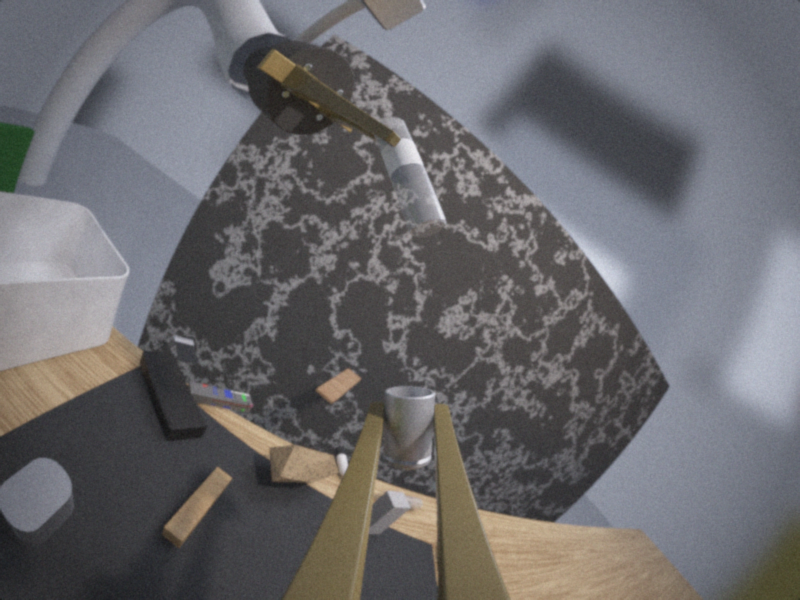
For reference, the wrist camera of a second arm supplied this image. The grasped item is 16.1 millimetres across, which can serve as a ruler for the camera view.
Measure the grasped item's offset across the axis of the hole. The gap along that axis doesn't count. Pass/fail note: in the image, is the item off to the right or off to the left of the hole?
Off to the right
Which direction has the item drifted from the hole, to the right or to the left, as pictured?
It has drifted to the right.
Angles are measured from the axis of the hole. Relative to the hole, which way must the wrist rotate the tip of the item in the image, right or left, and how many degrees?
Left, 20 degrees
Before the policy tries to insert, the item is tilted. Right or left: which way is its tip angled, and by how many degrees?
Right, 20 degrees
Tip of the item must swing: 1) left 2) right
1
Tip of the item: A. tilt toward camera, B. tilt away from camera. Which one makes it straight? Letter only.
B
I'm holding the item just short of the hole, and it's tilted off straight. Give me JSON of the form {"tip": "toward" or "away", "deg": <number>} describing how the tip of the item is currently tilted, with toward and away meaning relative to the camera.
{"tip": "toward", "deg": 6}
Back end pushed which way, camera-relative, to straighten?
Toward the camera.
